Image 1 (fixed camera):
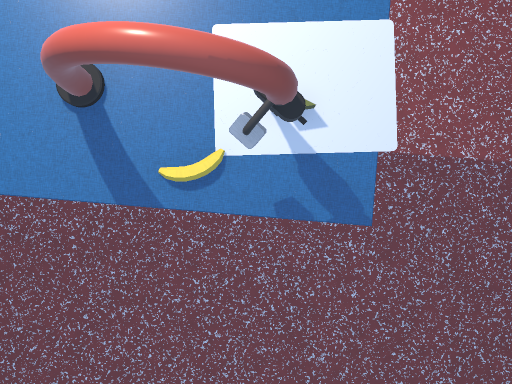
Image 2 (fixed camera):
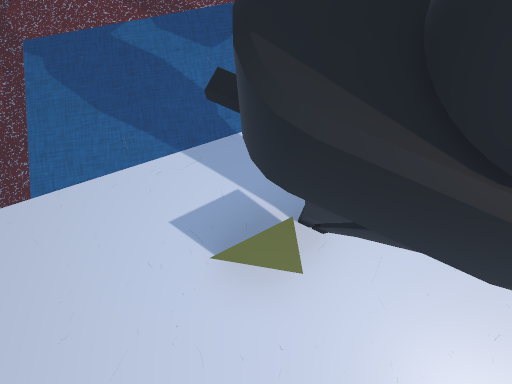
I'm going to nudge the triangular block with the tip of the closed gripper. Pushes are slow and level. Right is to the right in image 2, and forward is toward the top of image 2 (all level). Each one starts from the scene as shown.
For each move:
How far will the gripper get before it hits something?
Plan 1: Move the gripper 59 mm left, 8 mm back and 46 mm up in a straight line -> About 9 mm
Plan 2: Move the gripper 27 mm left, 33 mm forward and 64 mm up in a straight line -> All the way
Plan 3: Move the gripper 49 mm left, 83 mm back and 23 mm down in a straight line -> About 9 mm
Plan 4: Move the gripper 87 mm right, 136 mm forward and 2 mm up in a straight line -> About 119 mm
